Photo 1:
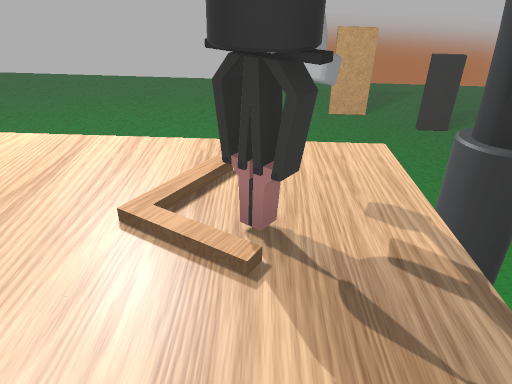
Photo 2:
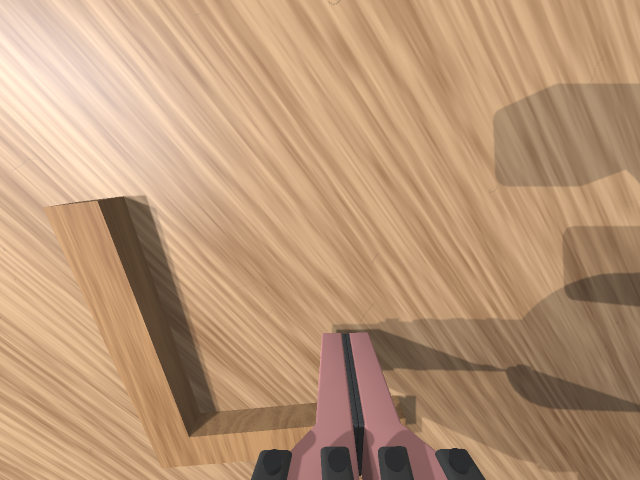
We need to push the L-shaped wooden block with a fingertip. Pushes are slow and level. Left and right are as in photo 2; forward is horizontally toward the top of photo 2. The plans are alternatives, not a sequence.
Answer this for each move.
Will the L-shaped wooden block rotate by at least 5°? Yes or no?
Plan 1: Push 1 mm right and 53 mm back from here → Yes
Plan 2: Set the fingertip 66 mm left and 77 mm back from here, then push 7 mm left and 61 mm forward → Yes
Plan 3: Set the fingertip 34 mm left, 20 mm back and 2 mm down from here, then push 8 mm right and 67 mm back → Yes
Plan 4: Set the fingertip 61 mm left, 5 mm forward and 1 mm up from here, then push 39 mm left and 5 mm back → Yes
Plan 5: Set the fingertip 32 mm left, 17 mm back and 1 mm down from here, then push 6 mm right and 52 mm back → Yes
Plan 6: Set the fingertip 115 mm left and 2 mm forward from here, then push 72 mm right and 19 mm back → Yes
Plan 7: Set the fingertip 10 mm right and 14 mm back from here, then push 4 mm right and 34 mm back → Yes
